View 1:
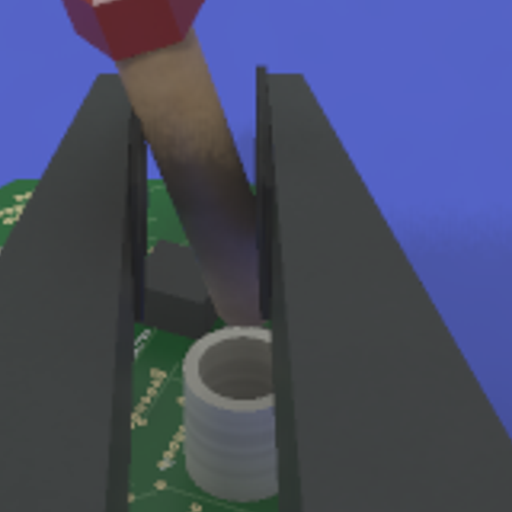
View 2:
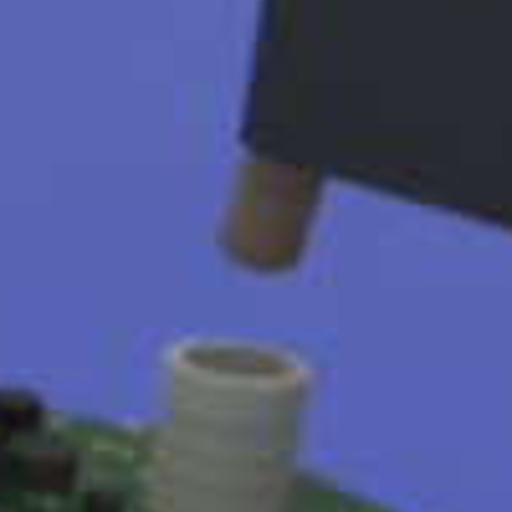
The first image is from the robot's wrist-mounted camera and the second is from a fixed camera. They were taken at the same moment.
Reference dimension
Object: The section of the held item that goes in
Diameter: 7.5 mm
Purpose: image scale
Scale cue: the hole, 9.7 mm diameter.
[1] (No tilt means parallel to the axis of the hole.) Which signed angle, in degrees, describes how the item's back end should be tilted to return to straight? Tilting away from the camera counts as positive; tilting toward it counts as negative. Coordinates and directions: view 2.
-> +15°
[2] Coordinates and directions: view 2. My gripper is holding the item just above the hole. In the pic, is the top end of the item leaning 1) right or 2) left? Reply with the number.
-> 1
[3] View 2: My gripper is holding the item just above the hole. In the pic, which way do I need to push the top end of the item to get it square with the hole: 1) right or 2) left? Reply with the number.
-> 2
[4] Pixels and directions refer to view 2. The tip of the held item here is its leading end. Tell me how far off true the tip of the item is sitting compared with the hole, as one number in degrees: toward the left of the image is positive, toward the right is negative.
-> 8°
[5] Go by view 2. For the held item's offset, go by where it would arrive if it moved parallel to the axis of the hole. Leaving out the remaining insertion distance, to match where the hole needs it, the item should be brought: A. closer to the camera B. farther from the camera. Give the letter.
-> A
